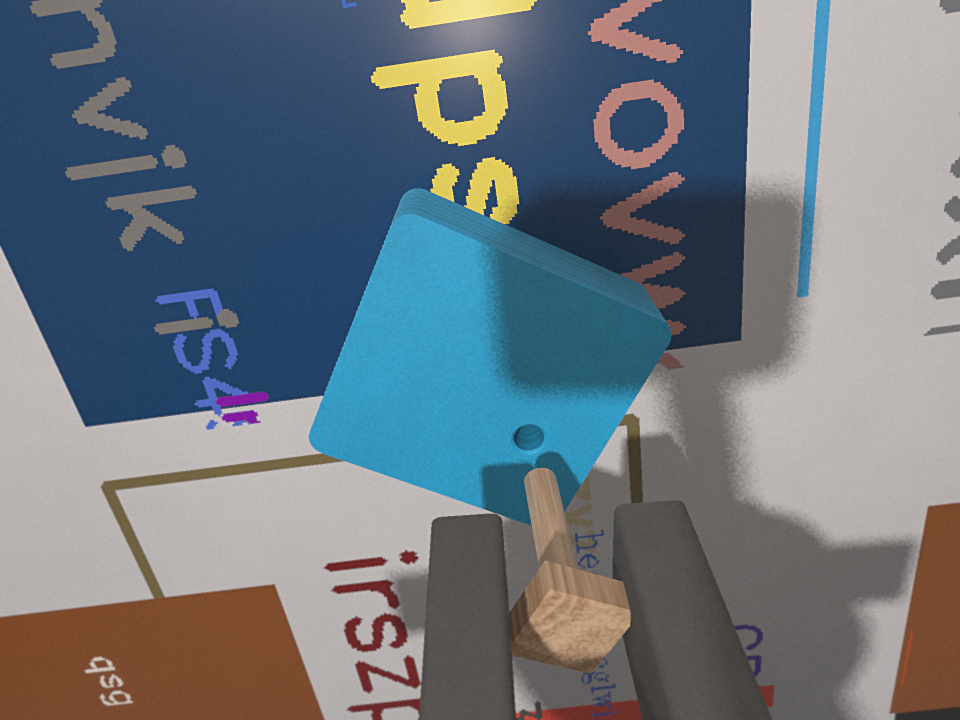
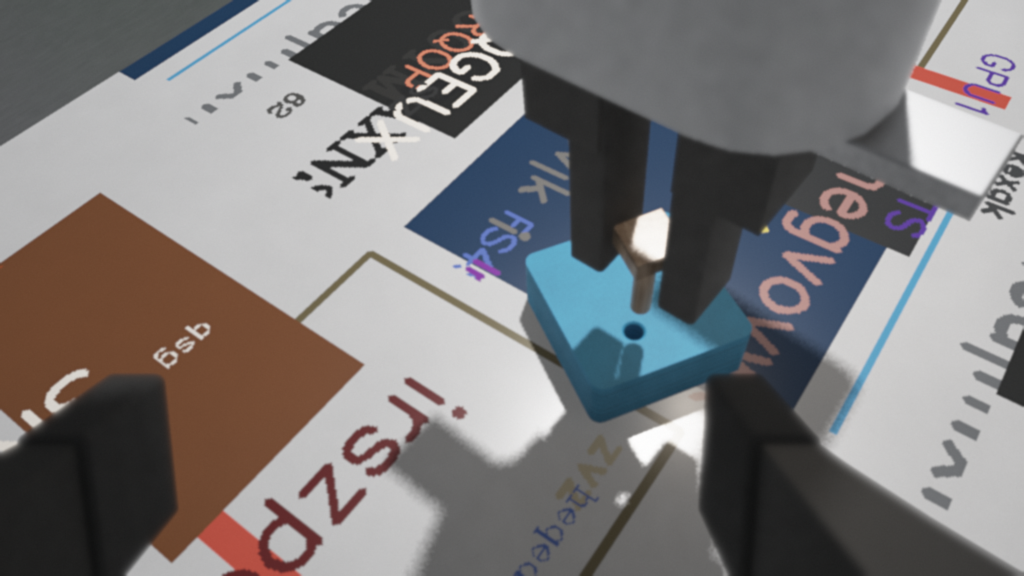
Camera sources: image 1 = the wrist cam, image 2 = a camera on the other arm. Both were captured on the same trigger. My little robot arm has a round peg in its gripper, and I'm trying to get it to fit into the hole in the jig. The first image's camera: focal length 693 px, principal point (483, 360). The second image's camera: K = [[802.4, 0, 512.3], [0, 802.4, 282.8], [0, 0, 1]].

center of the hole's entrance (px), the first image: (529, 439)
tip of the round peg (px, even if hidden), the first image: (539, 478)
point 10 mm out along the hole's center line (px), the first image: (533, 468)
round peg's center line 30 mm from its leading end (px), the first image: (567, 611)
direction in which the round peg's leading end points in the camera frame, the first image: [-0.07, -0.52, 0.85]
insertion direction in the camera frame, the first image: [-0.02, -0.45, 0.89]
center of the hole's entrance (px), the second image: (634, 331)
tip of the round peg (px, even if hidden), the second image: (640, 306)
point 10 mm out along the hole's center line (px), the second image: (636, 311)
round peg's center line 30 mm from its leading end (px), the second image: (648, 247)
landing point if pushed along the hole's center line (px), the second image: (636, 332)
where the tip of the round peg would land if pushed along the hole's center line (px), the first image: (533, 439)

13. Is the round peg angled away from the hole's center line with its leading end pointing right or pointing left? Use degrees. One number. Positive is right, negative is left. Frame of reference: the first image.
-2.3

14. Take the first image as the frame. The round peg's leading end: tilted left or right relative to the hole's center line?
left

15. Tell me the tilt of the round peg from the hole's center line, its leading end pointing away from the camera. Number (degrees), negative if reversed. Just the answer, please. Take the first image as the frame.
-5.3

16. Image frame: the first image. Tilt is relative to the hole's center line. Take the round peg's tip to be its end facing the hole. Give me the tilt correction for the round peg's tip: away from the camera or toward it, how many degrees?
Away from the camera, 5.3°

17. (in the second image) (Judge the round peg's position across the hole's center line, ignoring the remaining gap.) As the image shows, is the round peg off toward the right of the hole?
Yes
